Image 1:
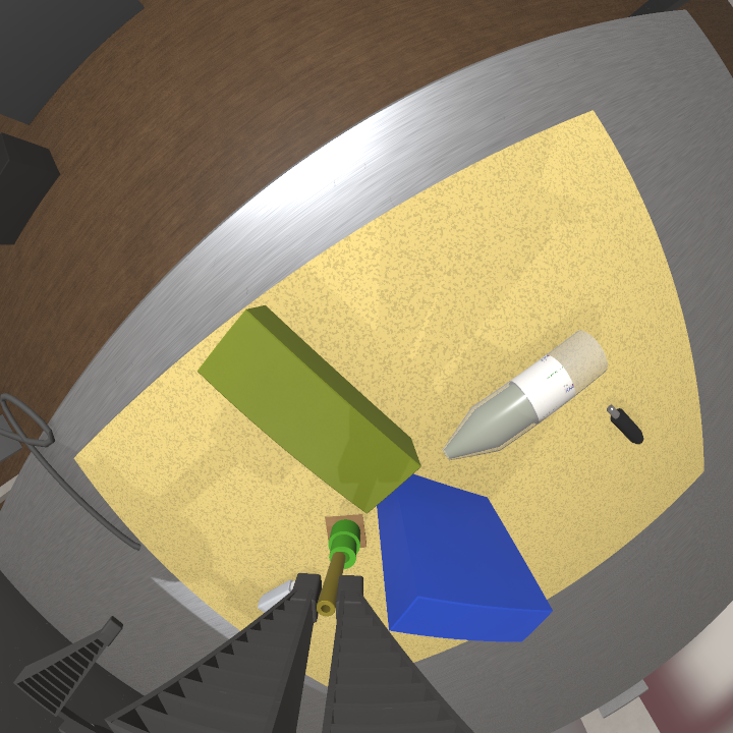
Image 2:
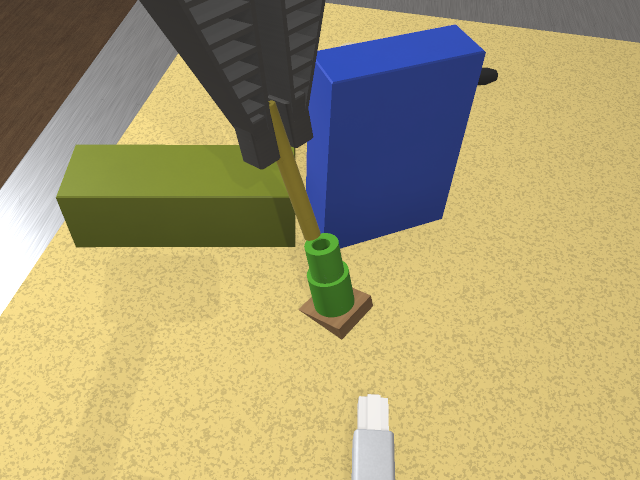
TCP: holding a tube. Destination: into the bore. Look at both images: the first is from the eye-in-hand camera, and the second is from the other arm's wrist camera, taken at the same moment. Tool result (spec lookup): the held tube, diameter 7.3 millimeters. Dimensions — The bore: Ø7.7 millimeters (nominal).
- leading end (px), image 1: (338, 557)
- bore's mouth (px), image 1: (342, 558)
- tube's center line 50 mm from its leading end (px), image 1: (328, 597)
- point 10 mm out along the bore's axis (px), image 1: (341, 566)
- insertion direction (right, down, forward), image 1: [0.00, 0.04, 1.00]
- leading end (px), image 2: (312, 235)
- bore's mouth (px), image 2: (321, 244)
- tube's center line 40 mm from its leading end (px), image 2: (282, 151)
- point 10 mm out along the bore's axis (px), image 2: (317, 225)
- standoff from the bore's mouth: 4.5 mm
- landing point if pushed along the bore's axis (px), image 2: (314, 243)
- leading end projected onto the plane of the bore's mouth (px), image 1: (339, 553)
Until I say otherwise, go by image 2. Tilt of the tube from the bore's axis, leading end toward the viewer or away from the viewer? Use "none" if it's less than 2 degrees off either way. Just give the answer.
toward
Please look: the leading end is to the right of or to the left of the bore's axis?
left
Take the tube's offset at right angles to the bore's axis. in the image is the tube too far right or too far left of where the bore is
too far left
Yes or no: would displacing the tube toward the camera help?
Yes
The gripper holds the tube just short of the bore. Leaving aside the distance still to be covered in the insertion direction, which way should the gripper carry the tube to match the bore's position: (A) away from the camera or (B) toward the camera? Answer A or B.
B
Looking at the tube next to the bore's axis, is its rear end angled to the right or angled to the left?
left
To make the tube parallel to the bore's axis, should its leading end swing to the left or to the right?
left
